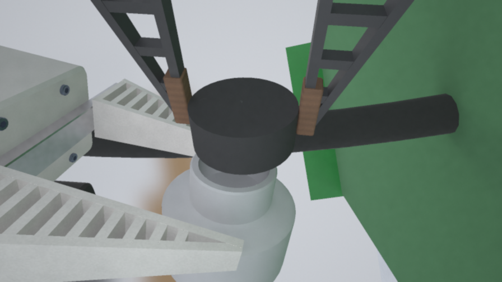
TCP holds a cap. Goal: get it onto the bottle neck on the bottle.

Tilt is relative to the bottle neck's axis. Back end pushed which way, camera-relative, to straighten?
Away from the camera.
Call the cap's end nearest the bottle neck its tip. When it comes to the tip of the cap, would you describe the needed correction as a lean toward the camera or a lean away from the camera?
Toward
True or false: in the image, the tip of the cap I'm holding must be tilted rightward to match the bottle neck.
False
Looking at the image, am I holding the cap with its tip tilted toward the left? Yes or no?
No
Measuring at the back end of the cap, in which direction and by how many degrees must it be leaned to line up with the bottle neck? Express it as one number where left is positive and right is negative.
-6.6°
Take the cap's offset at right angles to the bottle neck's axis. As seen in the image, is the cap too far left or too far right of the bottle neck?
Too far right
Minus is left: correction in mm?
-2.7 mm
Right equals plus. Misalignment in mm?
2.7 mm
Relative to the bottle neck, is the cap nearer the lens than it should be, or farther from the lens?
Farther
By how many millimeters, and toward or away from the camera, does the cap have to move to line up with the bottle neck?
4.5 mm toward the camera.
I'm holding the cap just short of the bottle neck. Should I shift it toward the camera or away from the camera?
I should shift it toward the camera.
